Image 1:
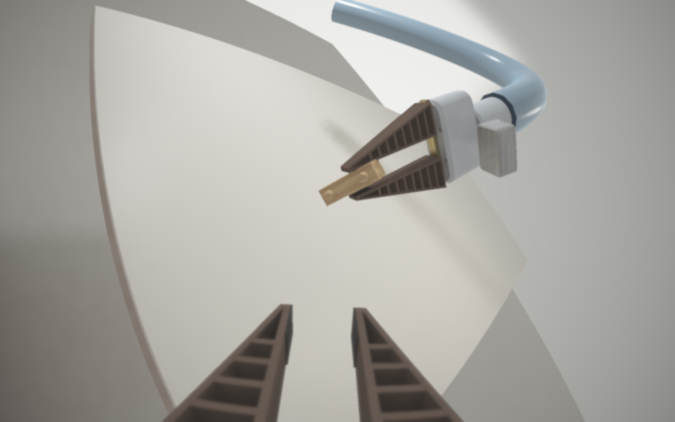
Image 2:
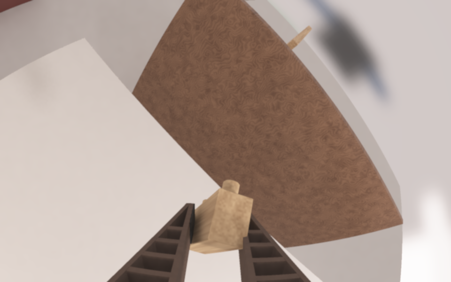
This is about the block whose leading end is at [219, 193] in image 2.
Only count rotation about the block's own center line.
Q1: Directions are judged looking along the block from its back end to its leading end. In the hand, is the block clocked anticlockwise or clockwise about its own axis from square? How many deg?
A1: 19 deg clockwise
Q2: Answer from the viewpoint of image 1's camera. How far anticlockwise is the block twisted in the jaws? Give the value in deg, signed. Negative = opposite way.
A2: +19
